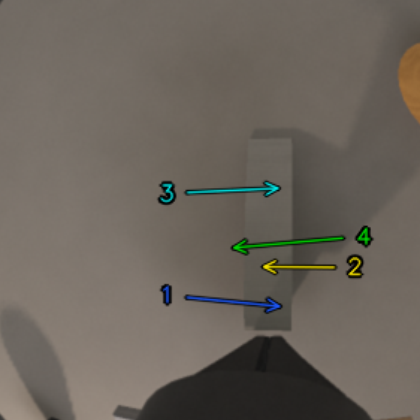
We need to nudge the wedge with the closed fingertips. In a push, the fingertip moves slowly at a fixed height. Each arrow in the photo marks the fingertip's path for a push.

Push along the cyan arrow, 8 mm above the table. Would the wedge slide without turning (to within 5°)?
No.
